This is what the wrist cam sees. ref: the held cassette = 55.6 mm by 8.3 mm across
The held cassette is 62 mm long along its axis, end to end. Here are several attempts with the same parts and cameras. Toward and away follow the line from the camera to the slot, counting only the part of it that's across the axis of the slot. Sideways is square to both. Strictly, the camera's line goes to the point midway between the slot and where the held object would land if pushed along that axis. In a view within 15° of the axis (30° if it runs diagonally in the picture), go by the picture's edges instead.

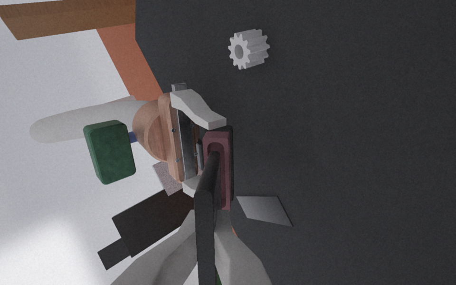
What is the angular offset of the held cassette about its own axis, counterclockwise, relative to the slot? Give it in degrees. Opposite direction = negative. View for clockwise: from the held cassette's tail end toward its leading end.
0
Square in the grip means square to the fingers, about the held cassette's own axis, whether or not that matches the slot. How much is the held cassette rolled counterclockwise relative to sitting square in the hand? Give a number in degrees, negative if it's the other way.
0
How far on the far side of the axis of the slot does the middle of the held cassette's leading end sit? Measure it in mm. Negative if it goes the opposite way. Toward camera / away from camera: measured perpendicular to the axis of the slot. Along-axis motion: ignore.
2.7
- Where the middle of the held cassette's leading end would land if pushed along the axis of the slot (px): (217, 180)

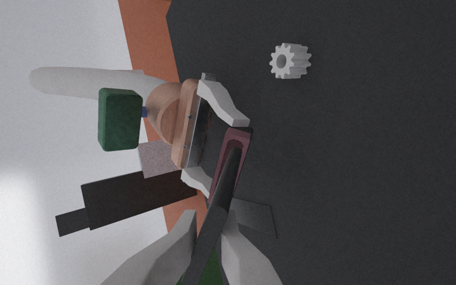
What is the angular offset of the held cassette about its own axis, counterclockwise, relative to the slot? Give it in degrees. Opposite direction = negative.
-5
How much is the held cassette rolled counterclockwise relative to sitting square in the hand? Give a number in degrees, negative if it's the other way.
-20
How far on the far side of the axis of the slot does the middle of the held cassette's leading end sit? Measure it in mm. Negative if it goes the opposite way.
-1.9
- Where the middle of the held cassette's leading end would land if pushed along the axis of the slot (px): (227, 171)

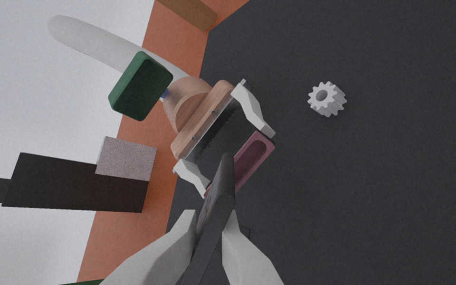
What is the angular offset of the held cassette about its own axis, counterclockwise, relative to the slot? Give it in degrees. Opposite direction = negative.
17
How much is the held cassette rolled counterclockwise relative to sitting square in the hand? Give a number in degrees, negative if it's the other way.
-22
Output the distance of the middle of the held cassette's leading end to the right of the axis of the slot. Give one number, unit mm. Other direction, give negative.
-10.6
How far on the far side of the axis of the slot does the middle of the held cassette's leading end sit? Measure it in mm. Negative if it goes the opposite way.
14.3
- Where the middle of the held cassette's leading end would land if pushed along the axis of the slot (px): (218, 183)

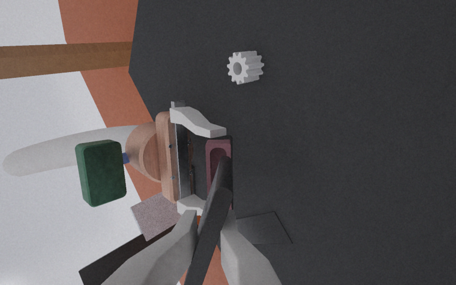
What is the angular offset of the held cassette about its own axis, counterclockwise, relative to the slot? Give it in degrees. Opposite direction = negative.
-19
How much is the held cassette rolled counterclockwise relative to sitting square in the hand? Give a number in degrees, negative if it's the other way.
-19
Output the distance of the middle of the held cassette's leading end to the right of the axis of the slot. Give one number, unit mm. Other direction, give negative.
-2.1
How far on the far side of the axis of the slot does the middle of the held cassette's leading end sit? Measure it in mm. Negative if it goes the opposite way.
2.0
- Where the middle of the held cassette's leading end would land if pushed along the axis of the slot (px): (215, 187)

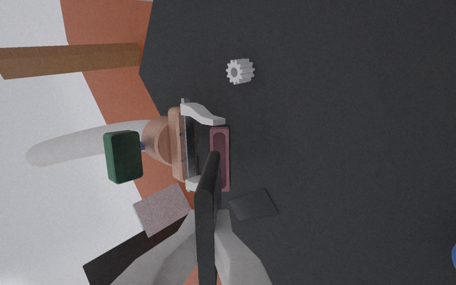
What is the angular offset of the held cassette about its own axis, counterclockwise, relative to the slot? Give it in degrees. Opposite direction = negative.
0
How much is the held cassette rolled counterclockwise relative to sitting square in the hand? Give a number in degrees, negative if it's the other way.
0
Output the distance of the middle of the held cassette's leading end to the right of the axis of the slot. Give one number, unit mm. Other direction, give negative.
0.0
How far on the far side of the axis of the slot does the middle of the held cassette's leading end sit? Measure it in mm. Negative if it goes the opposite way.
0.0
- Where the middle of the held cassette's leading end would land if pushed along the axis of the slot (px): (219, 161)

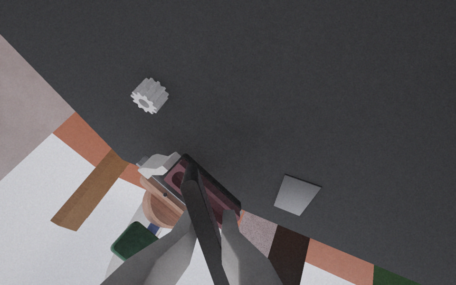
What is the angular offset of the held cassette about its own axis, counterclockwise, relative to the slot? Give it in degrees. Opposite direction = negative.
-28
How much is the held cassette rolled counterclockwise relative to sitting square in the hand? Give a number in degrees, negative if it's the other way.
18
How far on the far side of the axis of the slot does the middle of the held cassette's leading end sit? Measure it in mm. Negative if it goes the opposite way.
-4.9
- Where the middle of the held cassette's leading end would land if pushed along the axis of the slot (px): (203, 193)

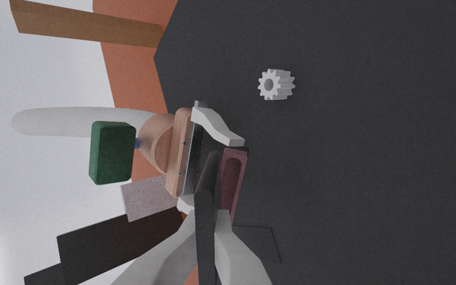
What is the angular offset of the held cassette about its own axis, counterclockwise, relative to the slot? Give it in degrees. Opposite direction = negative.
12
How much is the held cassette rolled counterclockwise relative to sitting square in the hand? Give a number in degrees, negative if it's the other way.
0
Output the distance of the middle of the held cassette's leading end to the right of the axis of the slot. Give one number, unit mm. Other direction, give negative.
-9.6
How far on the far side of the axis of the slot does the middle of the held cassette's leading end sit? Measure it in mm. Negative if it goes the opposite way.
-7.1
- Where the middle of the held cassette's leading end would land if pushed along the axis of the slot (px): (216, 182)

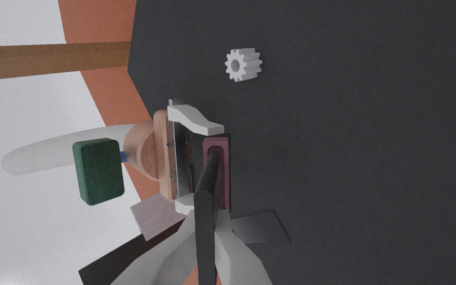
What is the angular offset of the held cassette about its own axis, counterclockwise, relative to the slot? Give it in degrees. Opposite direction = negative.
0
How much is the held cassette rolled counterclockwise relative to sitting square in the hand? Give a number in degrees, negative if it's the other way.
0
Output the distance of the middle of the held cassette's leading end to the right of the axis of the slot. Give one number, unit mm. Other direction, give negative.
0.0
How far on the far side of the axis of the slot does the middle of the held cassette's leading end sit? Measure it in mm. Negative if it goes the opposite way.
0.5
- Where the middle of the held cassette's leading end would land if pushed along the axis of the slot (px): (216, 183)
